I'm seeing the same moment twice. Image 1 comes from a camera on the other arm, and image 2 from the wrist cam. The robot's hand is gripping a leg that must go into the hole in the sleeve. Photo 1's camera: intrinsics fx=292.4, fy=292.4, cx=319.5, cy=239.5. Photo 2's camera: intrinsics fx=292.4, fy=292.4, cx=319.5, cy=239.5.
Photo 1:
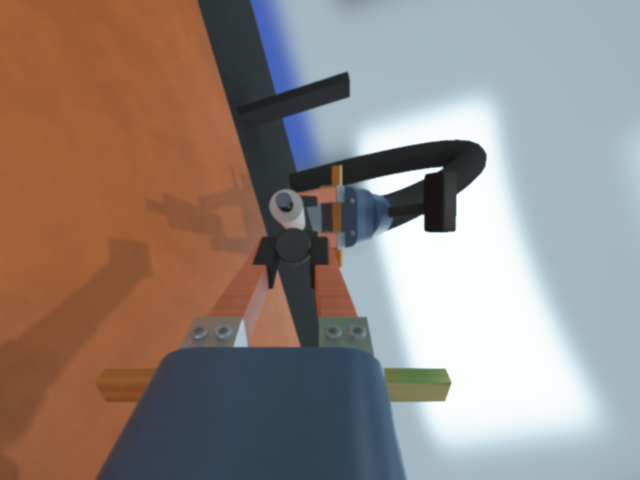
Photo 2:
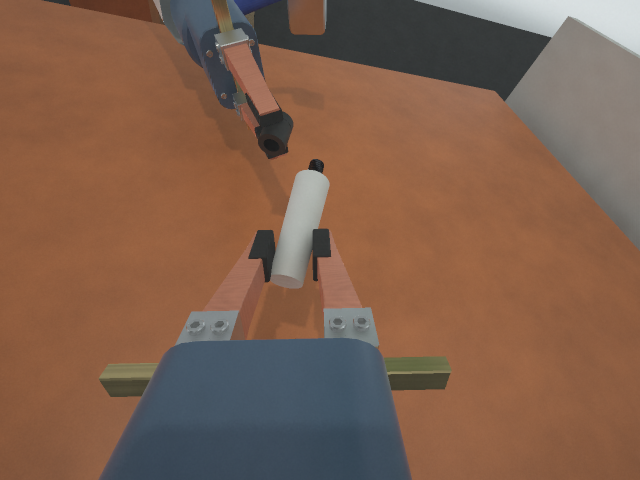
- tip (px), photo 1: (283, 199)
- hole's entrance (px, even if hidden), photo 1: (296, 249)
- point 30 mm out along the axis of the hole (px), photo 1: (299, 252)
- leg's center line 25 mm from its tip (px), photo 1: (287, 208)
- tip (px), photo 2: (317, 164)
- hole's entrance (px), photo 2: (271, 145)
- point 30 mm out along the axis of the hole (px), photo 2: (258, 180)
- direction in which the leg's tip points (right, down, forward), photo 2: [0.19, -0.86, 0.48]
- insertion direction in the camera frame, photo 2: [0.19, -0.86, 0.48]
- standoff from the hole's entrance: 3 mm
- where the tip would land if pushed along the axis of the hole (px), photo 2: (317, 160)
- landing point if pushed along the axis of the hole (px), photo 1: (282, 198)
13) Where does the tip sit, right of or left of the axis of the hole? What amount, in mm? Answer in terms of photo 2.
32 mm right
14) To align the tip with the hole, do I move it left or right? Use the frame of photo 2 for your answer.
left
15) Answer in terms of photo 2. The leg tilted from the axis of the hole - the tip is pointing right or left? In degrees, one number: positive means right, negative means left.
0
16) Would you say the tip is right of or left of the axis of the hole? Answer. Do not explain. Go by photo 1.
left
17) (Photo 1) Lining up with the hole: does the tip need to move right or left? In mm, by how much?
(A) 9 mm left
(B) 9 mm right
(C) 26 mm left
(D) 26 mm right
B
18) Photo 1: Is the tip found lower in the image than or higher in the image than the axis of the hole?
higher
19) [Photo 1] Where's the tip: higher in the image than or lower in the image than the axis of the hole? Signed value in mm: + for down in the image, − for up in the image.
-31
